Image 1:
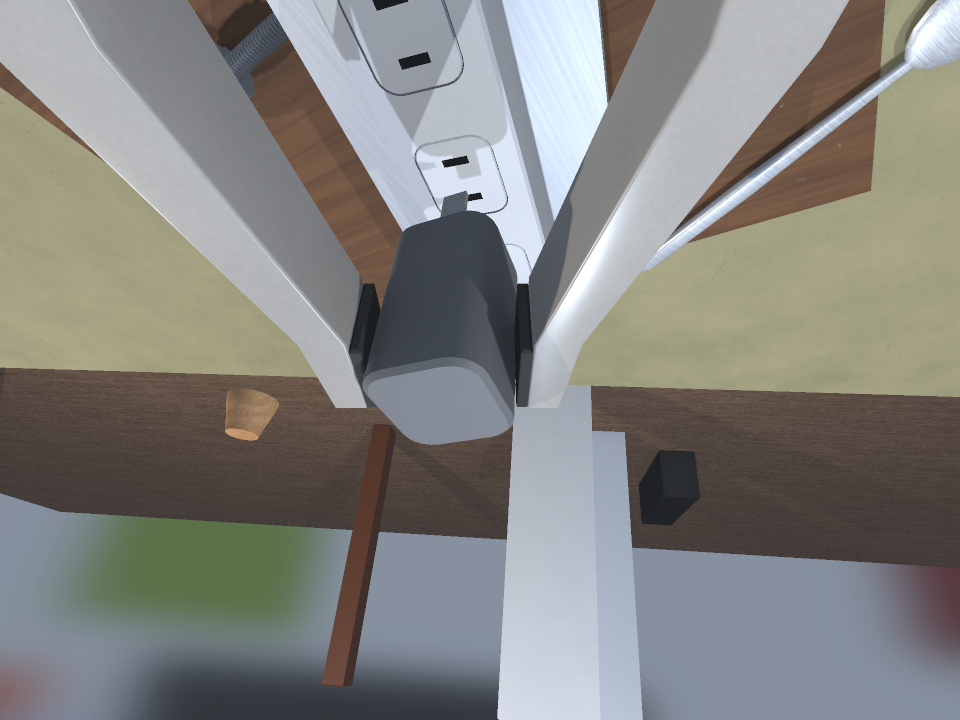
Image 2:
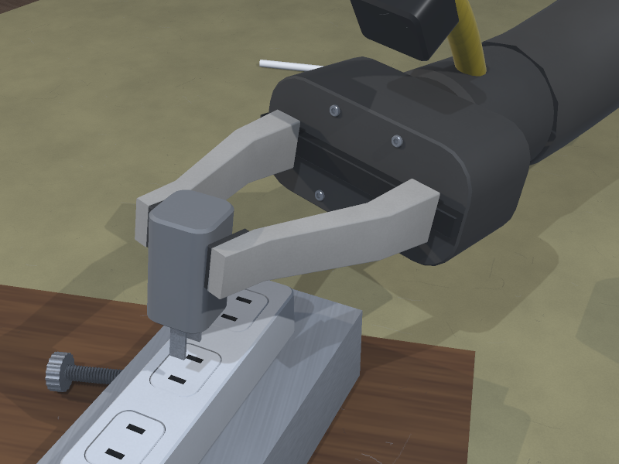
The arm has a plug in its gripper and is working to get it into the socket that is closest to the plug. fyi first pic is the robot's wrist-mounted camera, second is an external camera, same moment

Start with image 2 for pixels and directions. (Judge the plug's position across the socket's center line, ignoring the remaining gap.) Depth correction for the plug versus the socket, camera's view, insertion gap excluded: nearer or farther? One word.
farther
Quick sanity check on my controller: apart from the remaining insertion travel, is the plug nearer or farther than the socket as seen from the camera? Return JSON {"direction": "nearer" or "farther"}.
{"direction": "nearer"}
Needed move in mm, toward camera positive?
-1.9 mm
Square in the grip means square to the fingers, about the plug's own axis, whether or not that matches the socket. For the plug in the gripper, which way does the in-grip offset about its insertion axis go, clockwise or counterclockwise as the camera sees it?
counterclockwise
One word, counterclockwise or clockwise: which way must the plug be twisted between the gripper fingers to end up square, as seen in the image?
clockwise
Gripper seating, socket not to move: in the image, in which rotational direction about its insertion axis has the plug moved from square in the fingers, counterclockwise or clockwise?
Counterclockwise
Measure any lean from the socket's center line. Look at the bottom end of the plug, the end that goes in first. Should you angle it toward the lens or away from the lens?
away
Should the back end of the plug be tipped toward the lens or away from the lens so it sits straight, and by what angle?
Toward the lens, 4°
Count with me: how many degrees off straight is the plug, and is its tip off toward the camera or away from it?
4 degrees, toward the camera.
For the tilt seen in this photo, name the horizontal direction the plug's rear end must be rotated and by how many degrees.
Left, 8°
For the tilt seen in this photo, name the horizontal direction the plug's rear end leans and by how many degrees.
Right, 8°
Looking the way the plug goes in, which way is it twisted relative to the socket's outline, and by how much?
Counterclockwise, 5°
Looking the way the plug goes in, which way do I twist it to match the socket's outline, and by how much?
Clockwise, 5°
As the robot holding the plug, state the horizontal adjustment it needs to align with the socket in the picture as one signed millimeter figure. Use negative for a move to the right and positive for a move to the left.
+0.8 mm
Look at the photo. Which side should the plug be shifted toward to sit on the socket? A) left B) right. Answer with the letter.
A
